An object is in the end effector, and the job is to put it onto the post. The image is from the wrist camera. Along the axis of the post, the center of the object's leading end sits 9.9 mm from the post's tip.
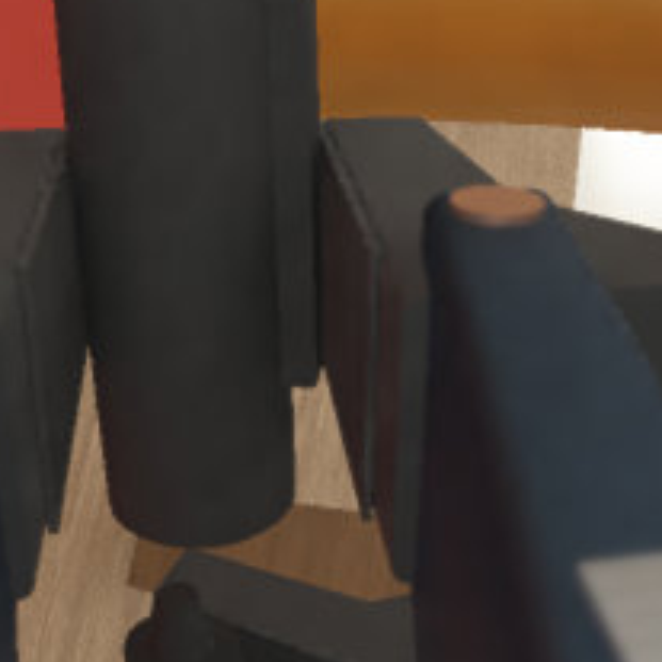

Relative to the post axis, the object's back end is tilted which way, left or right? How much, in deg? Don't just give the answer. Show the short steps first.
Leading end at x=202, y=494
30 mm back along its center line: x=174, y=126
If it were straight, that would be at x=187, y=122
The difference has a component of 12.9 px left
At about 14.67 px/mm, that's 12.9 / 14.67 = 0.9 mm
Its back end leans asin(0.9 / 30) = 2° that way, so its leading end points right
Answer: Left, 2 deg
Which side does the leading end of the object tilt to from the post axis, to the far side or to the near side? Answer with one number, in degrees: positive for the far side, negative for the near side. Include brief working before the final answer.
Leading end at x=202, y=494
30 mm back along its center line: x=174, y=126
If it were straight, that would be at x=187, y=122
The difference has a component of 2.8 px to the near side
At about 3.73 px/mm, that's 2.8 / 3.73 = 0.8 mm
Its back end leans asin(0.8 / 30) = 2° that way, so its leading end points to the far side
Answer: 2
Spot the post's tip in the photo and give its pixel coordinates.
x=177, y=593
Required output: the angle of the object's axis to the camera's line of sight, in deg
55 deg
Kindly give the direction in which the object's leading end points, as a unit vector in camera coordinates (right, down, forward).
[0.04, 0.93, 0.36]
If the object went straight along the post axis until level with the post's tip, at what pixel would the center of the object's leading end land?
x=207, y=592
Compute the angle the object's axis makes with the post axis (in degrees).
2 deg
